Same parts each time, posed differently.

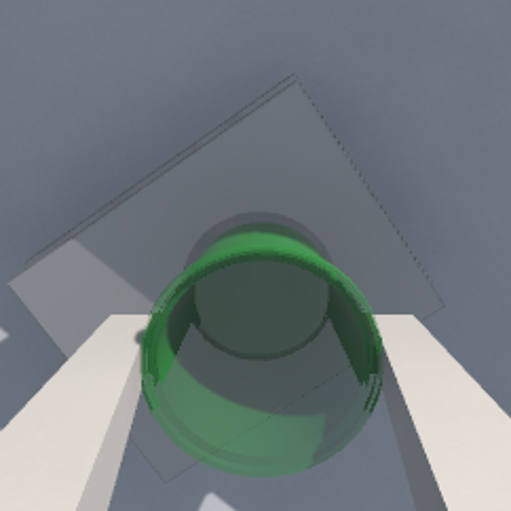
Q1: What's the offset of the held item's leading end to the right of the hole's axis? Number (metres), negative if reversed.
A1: 0.000

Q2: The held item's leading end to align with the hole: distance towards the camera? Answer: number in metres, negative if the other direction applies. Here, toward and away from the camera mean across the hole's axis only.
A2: 0.000

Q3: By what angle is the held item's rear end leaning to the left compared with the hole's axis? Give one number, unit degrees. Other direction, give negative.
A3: 0

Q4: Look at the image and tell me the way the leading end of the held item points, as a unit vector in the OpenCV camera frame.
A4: [0.00, -0.31, 0.95]

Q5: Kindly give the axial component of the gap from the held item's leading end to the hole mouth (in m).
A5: 0.002 m

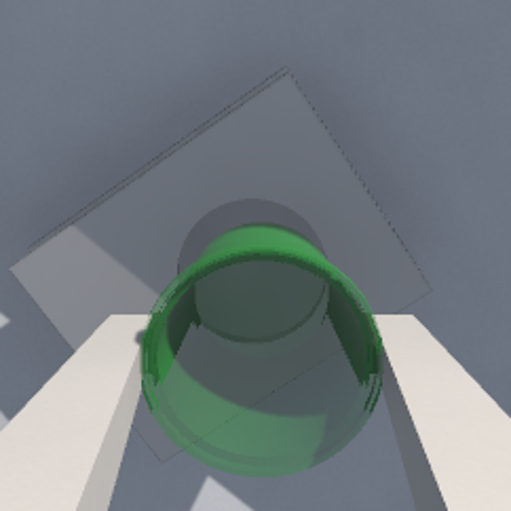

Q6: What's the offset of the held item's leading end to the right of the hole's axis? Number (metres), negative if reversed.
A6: 0.002

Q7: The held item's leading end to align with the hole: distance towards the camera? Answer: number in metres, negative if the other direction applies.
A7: 0.001

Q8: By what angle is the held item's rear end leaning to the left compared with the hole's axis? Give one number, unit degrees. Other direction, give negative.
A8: 0

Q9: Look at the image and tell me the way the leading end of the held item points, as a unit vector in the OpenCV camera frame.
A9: [0.00, -0.31, 0.95]

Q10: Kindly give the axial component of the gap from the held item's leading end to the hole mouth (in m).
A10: 0.009 m

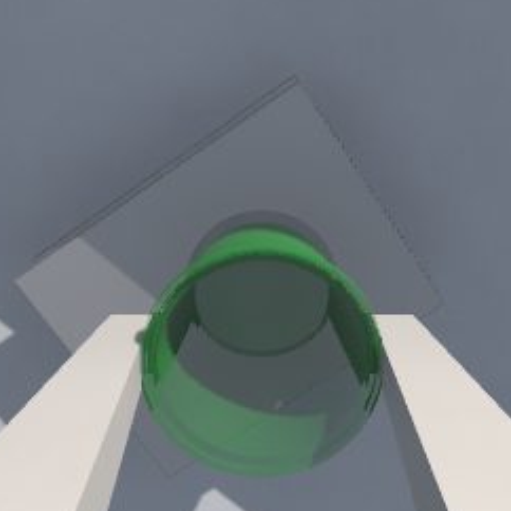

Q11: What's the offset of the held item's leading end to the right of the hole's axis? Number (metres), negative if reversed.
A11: 0.000

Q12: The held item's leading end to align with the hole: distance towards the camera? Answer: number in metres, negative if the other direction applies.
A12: 0.000

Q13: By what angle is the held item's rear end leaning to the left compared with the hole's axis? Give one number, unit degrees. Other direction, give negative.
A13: 0

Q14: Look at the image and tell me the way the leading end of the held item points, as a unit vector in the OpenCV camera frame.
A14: [0.00, -0.31, 0.95]

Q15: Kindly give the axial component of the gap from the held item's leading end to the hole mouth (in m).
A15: 0.005 m

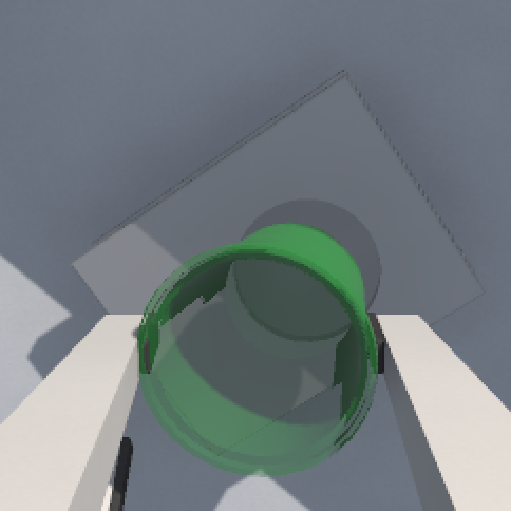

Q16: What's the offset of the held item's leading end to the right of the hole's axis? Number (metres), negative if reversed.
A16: -0.002

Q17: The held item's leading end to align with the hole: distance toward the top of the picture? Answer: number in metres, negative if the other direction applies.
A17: 0.001

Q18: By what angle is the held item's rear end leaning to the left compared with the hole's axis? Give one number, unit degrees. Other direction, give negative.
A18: 6

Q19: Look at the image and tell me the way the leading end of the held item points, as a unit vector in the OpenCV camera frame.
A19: [0.17, -0.30, 0.94]

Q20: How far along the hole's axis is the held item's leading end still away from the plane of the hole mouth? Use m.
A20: Hard to tell from nearly end-on: probably 0.008 to 0.029 m. A look from the side would settle it.

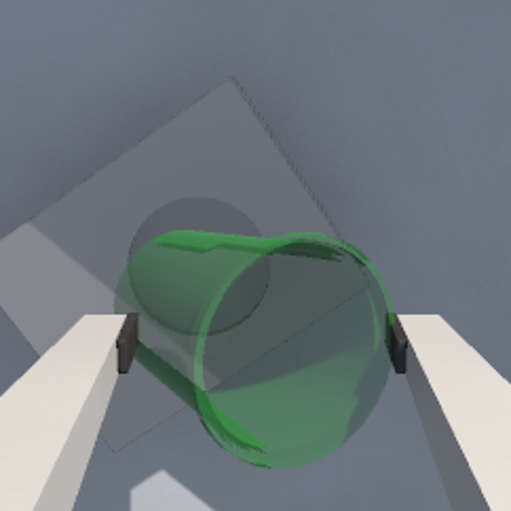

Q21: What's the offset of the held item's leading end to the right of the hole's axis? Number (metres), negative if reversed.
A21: -0.002

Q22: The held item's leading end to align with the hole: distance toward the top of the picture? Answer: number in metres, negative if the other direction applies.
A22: 0.002

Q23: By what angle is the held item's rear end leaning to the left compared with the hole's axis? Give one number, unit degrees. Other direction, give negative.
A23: -32

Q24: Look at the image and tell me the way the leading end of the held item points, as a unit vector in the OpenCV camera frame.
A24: [-0.52, -0.21, 0.82]

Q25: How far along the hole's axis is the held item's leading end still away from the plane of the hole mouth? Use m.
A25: Hard to tell from nearly end-on: probably 0.017 to 0.038 m. A look from the side would settle it.

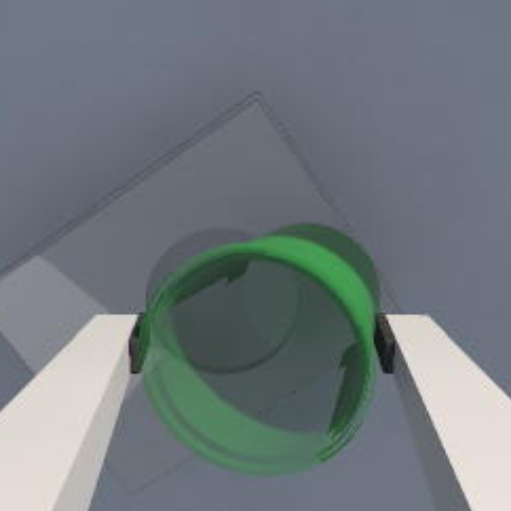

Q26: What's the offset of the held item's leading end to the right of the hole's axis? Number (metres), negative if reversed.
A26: 0.016

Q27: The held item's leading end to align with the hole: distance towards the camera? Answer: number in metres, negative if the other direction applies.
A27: -0.003

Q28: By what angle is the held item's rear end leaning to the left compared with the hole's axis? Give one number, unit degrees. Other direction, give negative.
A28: 15

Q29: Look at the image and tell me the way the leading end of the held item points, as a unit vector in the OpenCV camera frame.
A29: [0.26, -0.30, 0.92]

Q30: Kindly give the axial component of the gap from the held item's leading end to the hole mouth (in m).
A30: 0.004 m

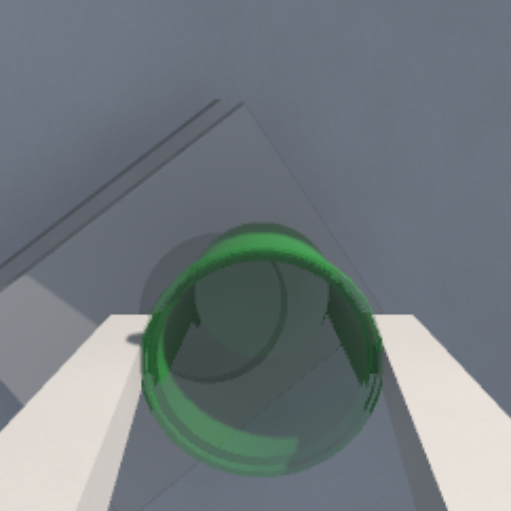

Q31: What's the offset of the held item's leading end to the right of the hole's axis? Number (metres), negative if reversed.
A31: 0.007

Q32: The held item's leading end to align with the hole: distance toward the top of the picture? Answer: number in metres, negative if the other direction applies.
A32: -0.004

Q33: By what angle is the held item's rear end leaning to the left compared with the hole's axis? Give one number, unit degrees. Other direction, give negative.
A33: 19

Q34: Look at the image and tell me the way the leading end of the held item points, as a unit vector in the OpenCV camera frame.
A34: [0.00, -0.31, 0.95]

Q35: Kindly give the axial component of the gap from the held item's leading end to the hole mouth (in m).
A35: 0.004 m

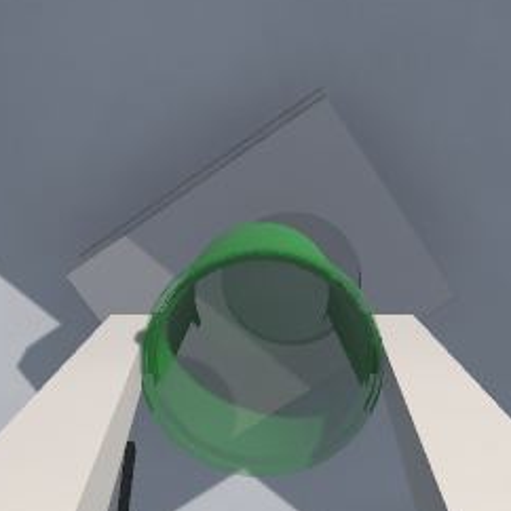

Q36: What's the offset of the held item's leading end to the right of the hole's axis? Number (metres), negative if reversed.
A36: -0.006

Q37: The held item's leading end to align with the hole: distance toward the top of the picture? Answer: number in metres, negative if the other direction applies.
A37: -0.004

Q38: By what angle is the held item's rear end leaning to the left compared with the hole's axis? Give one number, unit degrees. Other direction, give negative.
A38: 0

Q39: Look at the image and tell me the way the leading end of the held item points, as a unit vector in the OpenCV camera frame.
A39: [0.00, -0.31, 0.95]

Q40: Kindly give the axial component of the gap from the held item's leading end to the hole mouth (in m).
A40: 0.023 m
